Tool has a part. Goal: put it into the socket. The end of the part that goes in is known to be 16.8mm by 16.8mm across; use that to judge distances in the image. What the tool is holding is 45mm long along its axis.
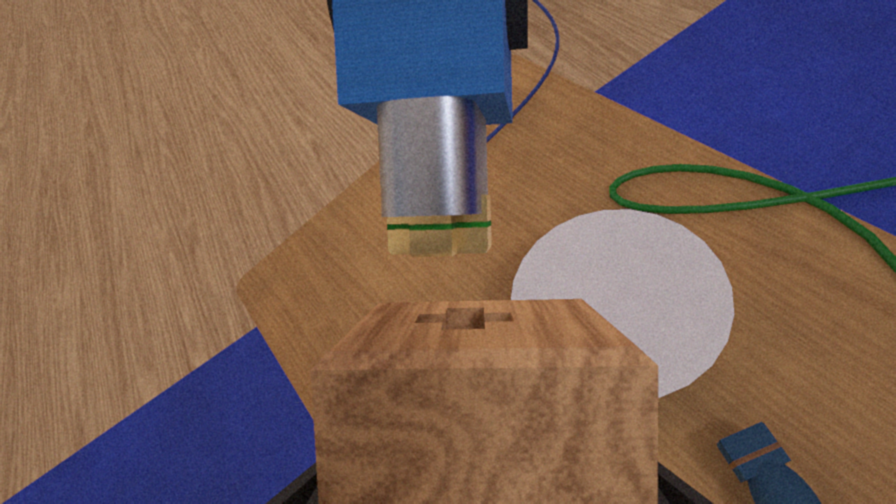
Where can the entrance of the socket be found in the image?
(464, 317)

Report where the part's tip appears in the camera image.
(441, 252)

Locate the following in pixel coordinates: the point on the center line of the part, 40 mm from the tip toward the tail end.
(432, 10)

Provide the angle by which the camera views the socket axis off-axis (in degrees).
77°

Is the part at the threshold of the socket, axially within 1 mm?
No

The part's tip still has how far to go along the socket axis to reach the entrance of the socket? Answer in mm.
12.2 mm

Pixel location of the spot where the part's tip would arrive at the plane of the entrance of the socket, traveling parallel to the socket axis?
(443, 321)

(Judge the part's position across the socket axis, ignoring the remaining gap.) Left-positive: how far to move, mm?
-3.7 mm

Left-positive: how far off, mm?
3.7 mm

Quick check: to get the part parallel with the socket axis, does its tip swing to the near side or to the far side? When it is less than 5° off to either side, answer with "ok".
ok

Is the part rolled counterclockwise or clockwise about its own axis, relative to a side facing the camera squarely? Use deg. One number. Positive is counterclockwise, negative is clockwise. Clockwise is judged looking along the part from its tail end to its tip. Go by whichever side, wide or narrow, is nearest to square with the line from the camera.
-11

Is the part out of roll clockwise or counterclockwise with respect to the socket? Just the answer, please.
Clockwise

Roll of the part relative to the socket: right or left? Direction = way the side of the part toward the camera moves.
Left

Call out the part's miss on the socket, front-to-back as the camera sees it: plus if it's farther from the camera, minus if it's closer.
-2.9 mm

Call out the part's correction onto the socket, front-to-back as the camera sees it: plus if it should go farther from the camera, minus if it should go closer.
+2.9 mm
